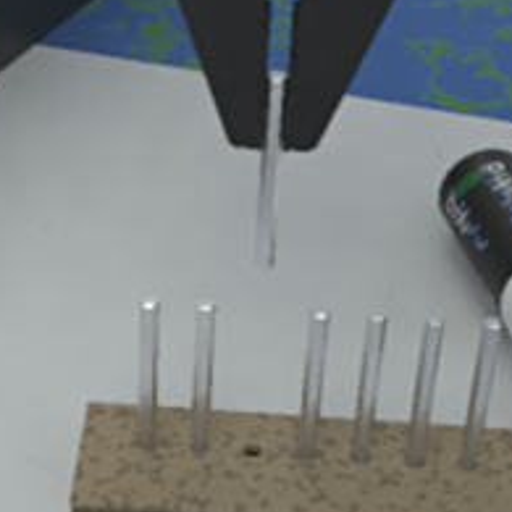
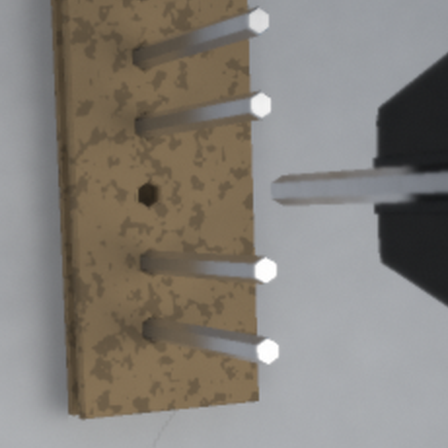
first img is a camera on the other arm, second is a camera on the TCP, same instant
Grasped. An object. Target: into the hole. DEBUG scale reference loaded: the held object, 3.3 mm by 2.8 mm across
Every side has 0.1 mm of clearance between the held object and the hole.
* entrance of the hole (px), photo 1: (252, 449)
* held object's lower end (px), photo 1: (263, 265)
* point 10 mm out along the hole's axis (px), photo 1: (256, 404)
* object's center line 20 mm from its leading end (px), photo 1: (271, 157)
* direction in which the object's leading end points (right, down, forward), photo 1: [-0.01, 0.83, 0.56]
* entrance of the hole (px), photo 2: (149, 194)
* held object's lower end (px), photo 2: (281, 190)
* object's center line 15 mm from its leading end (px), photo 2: (366, 186)
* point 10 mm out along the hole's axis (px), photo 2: (182, 192)
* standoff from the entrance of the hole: 37.1 mm
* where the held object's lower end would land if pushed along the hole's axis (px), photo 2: (136, 197)
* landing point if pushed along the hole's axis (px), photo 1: (250, 442)
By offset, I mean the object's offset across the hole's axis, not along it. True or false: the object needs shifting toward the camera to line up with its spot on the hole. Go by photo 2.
False
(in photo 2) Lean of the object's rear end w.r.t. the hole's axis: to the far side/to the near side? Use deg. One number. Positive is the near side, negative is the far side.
0
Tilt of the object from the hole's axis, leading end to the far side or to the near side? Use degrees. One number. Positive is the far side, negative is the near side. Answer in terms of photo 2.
0
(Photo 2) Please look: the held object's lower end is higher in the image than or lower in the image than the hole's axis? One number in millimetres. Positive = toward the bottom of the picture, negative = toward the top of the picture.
+0.4
